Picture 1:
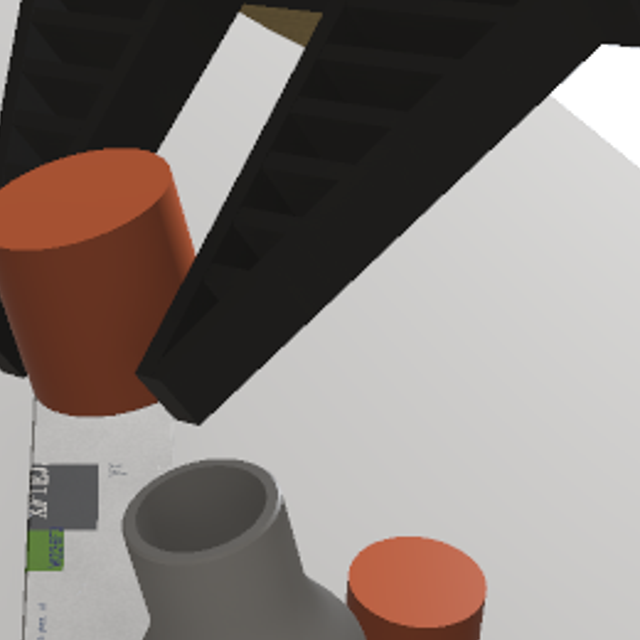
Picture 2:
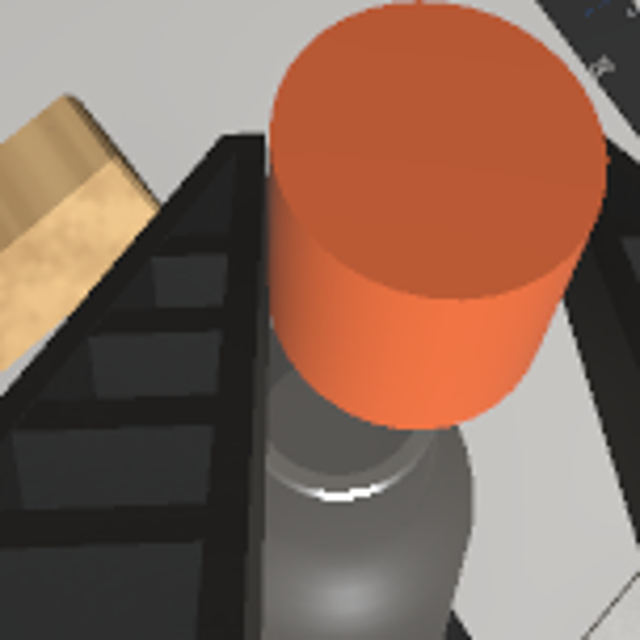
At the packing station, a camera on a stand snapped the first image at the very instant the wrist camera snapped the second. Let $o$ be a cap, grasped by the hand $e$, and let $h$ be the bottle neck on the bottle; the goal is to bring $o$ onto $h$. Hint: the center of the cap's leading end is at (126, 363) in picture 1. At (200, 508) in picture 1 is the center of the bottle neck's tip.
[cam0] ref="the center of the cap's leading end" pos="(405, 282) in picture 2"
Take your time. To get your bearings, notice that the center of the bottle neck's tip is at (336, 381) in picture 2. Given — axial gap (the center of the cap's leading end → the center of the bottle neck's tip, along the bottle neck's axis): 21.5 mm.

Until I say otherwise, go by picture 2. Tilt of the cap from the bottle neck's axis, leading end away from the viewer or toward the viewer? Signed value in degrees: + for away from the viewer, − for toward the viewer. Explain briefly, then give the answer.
Leading end at (405, 282)
20 mm back along its center line: (431, 163)
If it were straight, that would be at (418, 155)
The difference has a component of 6.6 px toward the viewer
At about 11.62 px/mm, that's 6.6 / 11.62 = 0.6 mm
Its back end leans asin(0.6 / 20) = 2° that way, so its leading end points away from the viewer
=> 2
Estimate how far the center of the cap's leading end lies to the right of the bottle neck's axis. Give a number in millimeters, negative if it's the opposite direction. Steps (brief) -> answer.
Leading end at (405, 282), bottle neck at (336, 381)
Gap along the axis ≈ 21.5 mm
Pushed straight on, it lands at (395, 385)
Its miss has a component of 59.0 px to the right
Scale that way ≈ 10.02 px/mm
Offset = 59.0 / 10.02 = 5.9 mm
=> 5.9
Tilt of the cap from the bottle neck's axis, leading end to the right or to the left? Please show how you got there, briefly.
Leading end at (405, 282)
20 mm back along its center line: (431, 163)
If it were straight, that would be at (418, 155)
The difference has a component of 13.0 px to the right
At about 13.39 px/mm, that's 13.0 / 13.39 = 1.0 mm
Its back end leans asin(1.0 / 20) = 3° that way, so its leading end points to the left
=> left
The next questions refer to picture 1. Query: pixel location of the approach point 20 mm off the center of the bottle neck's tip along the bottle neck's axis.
(162, 384)
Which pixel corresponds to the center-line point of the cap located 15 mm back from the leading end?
(93, 261)
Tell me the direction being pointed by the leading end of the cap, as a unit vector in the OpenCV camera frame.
[0.28, 0.84, 0.47]
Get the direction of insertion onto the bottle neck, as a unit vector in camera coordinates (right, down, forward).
[0.26, 0.82, 0.52]
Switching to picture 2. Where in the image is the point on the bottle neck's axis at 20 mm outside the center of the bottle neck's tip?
(338, 286)
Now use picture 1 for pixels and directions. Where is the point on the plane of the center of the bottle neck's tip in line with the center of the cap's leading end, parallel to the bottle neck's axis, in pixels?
(167, 495)
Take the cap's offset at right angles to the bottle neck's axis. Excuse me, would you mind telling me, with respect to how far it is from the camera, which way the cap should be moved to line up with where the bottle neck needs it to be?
Nearer the camera
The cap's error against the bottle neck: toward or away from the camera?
Away
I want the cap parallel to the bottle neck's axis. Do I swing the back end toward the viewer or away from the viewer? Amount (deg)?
3° toward
